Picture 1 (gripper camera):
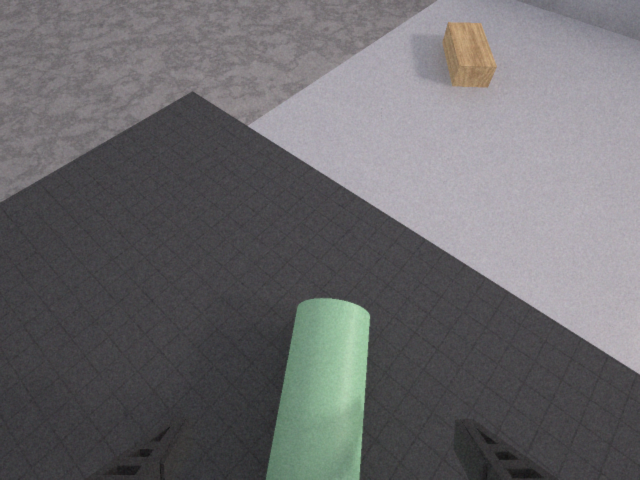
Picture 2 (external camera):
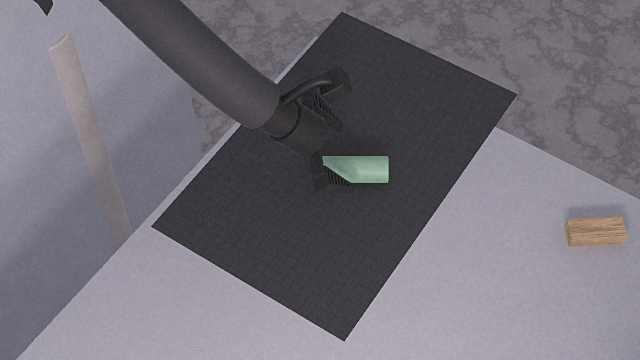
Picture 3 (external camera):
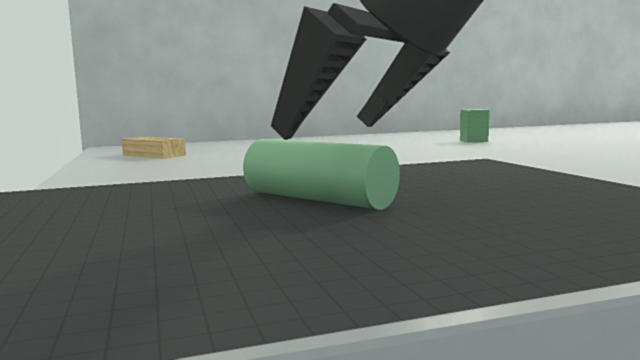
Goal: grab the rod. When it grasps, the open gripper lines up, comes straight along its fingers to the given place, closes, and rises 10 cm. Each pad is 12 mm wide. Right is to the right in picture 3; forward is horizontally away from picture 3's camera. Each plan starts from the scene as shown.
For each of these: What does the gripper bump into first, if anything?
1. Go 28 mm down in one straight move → Nothing
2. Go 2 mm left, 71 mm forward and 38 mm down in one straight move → The rod
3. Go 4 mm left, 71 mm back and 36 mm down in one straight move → The rod
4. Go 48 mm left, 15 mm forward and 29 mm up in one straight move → Nothing
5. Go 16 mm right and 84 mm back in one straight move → Nothing
